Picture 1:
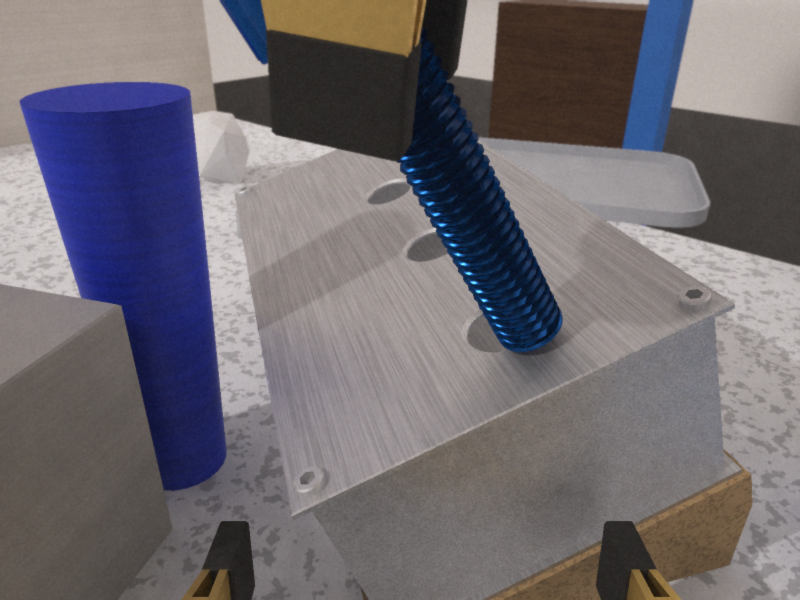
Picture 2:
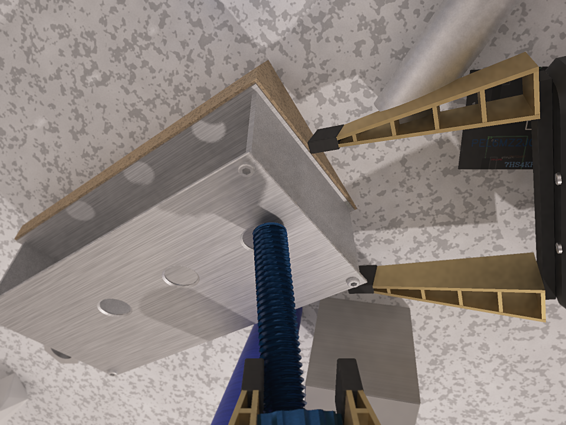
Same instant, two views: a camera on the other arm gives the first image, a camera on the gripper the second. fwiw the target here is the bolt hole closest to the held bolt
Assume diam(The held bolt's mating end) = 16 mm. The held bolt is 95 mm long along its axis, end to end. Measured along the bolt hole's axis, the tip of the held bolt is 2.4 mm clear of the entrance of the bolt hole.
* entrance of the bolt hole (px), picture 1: (500, 325)
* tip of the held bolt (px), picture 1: (530, 328)
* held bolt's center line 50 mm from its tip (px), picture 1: (435, 145)
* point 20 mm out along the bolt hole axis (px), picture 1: (479, 258)
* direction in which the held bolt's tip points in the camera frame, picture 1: [0.47, 0.71, 0.53]
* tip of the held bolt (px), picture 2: (269, 231)
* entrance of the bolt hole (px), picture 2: (260, 240)
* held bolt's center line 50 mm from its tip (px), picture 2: (278, 339)
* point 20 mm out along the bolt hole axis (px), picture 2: (258, 274)
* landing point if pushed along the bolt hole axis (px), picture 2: (269, 227)
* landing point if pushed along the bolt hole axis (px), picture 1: (532, 336)

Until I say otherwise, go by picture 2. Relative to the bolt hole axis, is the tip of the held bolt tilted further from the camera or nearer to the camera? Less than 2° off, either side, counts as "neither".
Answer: nearer

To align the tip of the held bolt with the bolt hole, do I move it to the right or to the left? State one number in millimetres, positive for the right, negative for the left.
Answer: -4

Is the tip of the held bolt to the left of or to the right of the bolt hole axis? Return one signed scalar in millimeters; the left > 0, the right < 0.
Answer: -4

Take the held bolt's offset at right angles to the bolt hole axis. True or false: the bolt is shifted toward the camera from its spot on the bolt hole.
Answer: True

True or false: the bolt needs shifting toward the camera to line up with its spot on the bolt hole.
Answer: False

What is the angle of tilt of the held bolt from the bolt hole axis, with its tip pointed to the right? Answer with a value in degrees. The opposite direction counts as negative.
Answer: -5.5

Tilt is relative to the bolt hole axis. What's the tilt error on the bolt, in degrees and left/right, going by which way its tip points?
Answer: 5.5° left

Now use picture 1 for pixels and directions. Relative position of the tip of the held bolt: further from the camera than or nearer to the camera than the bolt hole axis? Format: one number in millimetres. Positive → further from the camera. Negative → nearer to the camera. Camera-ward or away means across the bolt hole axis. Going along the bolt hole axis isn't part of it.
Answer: -7

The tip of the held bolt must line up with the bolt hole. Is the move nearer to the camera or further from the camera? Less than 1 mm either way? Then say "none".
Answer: further
